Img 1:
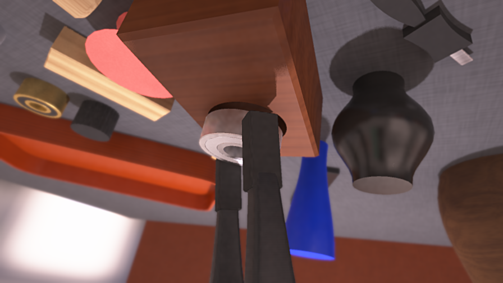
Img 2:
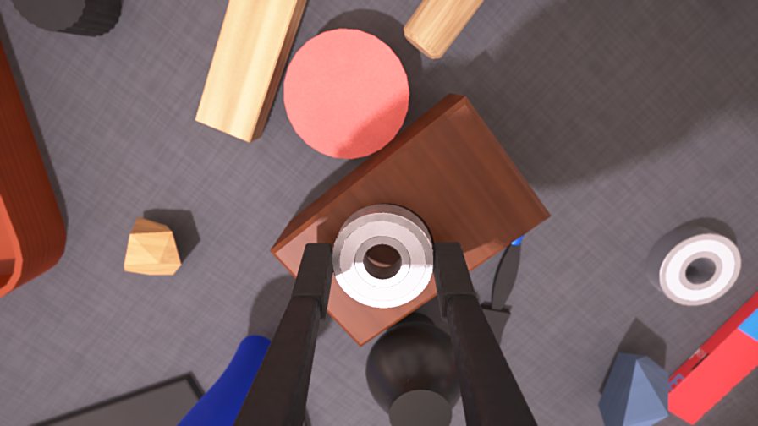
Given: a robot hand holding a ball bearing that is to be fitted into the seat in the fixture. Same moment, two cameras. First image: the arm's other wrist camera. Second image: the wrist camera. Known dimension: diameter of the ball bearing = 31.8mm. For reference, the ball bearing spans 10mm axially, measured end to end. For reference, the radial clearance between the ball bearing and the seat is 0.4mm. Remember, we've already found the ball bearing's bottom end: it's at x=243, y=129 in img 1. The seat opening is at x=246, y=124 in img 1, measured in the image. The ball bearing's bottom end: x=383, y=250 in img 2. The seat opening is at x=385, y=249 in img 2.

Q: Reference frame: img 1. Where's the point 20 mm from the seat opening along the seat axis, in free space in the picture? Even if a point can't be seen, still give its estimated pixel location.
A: x=237, y=170
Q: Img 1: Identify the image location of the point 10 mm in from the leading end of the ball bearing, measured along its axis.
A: x=238, y=152
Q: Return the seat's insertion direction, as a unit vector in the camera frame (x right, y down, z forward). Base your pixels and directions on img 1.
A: [0.17, -0.89, 0.43]
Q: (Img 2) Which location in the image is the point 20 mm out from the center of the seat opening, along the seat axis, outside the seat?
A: x=385, y=275
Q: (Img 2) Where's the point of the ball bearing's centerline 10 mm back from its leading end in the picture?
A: x=382, y=262
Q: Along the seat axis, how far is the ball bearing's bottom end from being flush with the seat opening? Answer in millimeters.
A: 2.3 mm
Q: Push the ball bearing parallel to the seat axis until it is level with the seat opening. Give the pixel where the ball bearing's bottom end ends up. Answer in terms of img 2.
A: x=383, y=247
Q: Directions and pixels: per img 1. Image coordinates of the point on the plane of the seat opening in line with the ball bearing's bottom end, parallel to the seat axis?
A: x=244, y=124
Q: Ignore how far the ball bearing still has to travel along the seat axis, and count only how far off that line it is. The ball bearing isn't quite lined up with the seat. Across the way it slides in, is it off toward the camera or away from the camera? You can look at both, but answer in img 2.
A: toward
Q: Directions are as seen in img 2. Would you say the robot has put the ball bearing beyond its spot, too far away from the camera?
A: No
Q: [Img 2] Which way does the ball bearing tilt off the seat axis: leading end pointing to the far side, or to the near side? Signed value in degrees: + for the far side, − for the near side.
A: 0
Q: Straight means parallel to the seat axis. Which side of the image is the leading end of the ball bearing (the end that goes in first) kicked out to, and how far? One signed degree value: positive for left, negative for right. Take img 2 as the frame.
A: -2°
